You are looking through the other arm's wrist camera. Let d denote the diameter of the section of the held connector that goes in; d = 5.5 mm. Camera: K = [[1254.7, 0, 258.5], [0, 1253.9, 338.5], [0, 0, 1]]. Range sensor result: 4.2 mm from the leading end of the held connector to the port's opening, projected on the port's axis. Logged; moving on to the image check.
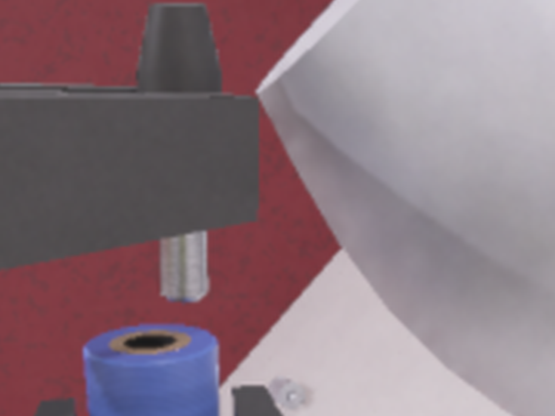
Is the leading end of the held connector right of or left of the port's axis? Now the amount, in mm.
Right, 4.1 mm

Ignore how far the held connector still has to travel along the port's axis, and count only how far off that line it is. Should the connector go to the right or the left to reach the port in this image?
The left

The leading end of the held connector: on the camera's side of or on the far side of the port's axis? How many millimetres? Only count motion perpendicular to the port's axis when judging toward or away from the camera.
Far side, 2.8 mm

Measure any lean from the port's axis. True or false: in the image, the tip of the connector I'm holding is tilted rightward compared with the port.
False

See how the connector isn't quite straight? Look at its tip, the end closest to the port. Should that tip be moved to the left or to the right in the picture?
Right

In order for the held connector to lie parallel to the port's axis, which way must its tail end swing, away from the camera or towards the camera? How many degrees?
Away, 1.2°

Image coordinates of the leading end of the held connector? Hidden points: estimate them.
(183, 298)

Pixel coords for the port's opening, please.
(150, 342)

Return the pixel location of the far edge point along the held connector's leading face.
(183, 293)

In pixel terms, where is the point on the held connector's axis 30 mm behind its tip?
(178, 29)

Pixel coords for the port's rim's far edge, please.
(150, 334)

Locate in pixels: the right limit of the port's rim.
(176, 340)

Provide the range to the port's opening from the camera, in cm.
14.3 cm

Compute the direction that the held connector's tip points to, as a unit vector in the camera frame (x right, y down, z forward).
[0.00, 0.95, 0.31]

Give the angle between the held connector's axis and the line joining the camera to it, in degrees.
74.1°

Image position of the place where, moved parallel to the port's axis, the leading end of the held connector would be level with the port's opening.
(185, 333)

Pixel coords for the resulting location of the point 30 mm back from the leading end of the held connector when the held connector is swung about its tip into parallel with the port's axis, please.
(167, 29)
